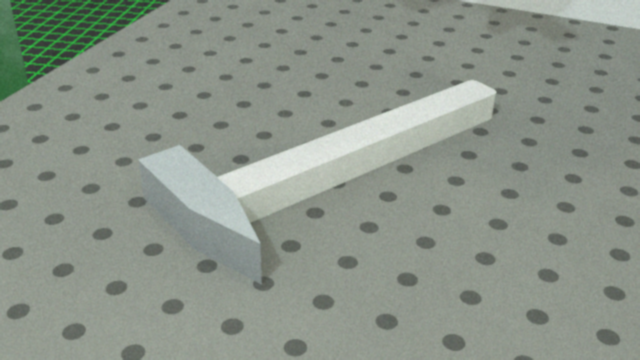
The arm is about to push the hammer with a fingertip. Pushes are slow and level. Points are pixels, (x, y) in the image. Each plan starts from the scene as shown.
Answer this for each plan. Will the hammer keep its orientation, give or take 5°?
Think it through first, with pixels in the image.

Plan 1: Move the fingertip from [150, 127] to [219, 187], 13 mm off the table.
Center of mass: [220, 197]
Looking along the push, its line passes 3 mm left of the center of mass.
That leaves almost no lever to turn it.
Answer: Yes.

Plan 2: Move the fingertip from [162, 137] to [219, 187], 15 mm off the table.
Center of mass: [220, 197]
Looking along the push, its line passes 1 mm left of the center of mass.
That leaves almost no lever to turn it.
Answer: Yes.
